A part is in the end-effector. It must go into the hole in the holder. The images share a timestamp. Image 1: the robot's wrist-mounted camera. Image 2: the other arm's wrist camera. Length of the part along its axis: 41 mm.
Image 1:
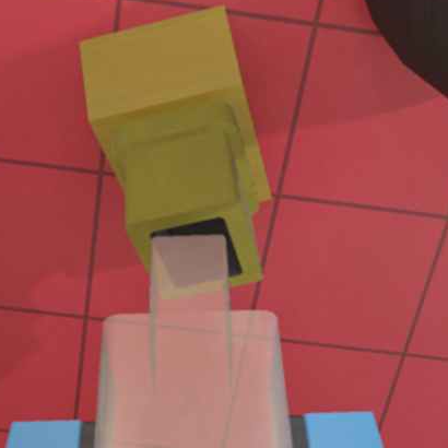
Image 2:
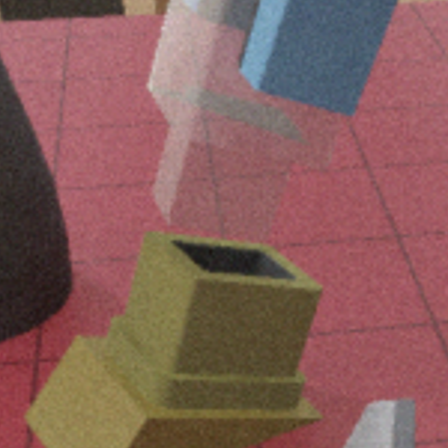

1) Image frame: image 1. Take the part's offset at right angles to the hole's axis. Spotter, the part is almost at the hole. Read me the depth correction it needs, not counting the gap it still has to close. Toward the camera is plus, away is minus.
-7 mm
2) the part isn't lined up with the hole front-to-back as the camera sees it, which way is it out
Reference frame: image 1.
forward, toward the camera
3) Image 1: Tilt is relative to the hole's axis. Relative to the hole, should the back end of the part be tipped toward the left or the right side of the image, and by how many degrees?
Toward the right side, 4.0 degrees
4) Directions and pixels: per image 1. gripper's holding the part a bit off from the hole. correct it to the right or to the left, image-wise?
to the right
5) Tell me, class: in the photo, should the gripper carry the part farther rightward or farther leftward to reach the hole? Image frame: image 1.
It should carry it farther rightward.
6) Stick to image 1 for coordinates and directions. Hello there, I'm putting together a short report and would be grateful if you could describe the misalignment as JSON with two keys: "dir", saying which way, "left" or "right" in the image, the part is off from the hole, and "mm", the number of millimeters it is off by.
{"dir": "left", "mm": 2}
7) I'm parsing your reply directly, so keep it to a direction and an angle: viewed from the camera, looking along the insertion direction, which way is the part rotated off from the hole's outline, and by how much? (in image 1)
clockwise 12.7°
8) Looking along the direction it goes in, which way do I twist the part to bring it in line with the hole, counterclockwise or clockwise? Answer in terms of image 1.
Twist it 12.7° counterclockwise.
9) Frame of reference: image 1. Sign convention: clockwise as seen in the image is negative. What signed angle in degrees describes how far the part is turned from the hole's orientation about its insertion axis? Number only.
-12.7
